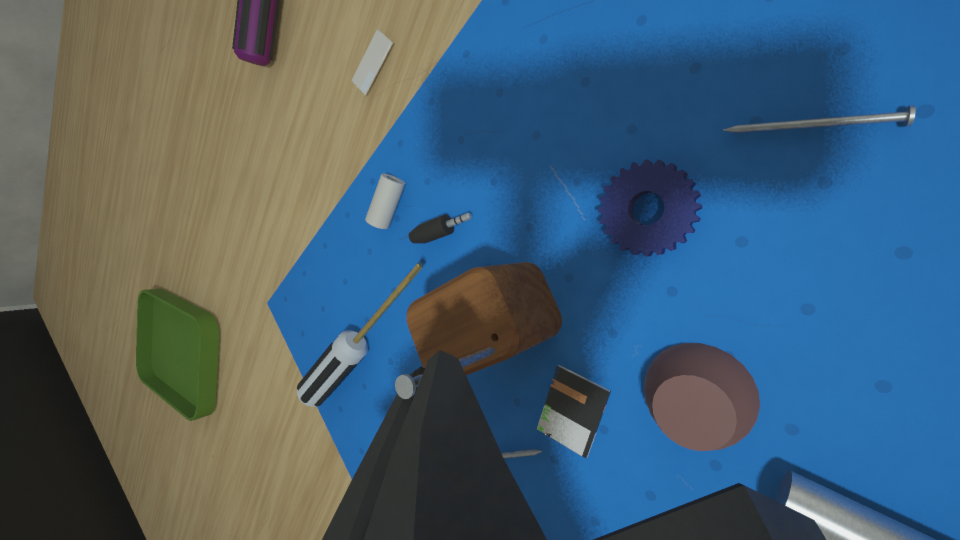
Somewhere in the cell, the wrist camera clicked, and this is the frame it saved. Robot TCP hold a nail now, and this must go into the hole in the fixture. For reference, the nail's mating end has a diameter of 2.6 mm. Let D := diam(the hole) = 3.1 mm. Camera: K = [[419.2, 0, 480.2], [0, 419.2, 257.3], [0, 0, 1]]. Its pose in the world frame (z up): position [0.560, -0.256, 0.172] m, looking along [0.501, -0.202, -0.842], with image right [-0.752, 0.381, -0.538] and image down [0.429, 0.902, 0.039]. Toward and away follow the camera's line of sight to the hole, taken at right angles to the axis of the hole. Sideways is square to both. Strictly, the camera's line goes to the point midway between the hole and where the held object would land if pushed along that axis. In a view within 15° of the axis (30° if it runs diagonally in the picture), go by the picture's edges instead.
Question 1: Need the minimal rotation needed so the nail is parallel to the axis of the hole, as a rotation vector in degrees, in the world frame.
[-1, 2, 0]
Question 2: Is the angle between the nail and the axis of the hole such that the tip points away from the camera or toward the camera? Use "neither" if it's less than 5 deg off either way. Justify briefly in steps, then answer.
Tip at x=495, y=348
30 mm back along its center line: x=444, y=370
If it were straight, that would be at x=441, y=372
The difference has a component of 3.2 px toward the camera
At about 2.73 px/mm, that's 3.2 / 2.73 = 1.2 mm
Its back end leans asin(1.2 / 30) = 2° that way, so its tip points away from the camera
Final answer: neither
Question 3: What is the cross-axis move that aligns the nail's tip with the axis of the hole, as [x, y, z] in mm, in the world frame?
[3.3, -3.8, 0.0]
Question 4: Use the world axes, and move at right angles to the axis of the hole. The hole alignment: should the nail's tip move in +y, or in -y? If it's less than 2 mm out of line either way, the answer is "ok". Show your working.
Move down in the image ≈ -3.7 mm, along [0.01, 1.00, 0.00]
Move away from the camera ≈ 3.3 mm, along [1.00, -0.01, 0.00]
y: -3.7 × 1.0 + 3.3 × -0.01 = -3.7 mm
Final answer: -y
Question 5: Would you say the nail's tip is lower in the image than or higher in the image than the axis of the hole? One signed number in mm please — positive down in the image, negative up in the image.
+3.7
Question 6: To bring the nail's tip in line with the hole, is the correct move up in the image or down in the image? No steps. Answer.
up
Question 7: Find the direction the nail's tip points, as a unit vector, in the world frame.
[0.04, 0.01, -1.00]
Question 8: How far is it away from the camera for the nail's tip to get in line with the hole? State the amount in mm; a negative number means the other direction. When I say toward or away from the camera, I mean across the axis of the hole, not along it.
+3.3
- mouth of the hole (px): x=494, y=337
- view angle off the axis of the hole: 33 deg
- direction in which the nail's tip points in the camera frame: [0.51, -0.01, 0.86]
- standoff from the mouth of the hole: 6.9 mm
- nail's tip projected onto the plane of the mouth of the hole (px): x=505, y=344
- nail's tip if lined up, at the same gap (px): x=484, y=341
